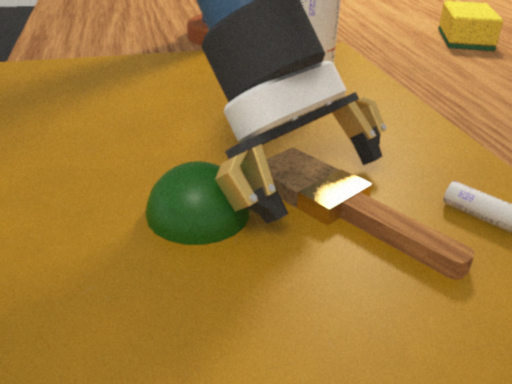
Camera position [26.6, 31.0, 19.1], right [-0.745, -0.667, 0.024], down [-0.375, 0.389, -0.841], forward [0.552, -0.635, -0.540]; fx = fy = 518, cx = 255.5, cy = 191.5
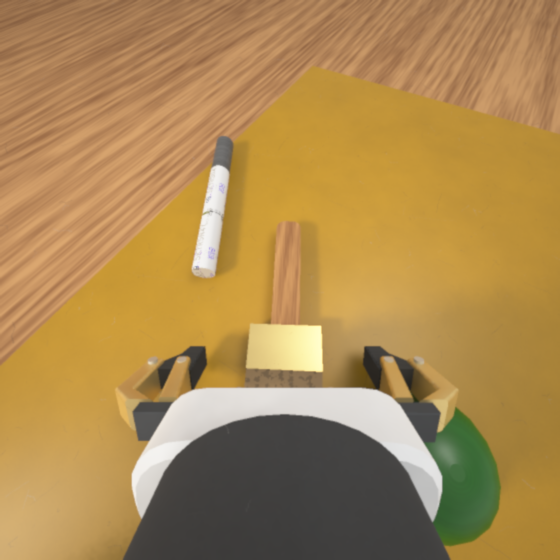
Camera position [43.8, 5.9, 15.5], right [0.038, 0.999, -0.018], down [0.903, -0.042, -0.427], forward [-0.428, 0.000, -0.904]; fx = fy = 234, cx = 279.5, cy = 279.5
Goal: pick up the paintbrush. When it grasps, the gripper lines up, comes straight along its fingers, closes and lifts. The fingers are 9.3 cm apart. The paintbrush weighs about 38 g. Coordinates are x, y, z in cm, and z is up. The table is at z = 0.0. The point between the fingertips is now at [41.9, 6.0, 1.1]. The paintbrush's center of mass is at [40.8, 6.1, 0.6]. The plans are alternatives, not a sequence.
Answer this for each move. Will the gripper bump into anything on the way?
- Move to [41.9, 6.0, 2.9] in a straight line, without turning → No
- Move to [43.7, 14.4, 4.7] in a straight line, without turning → No
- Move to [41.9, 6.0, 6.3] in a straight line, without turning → No
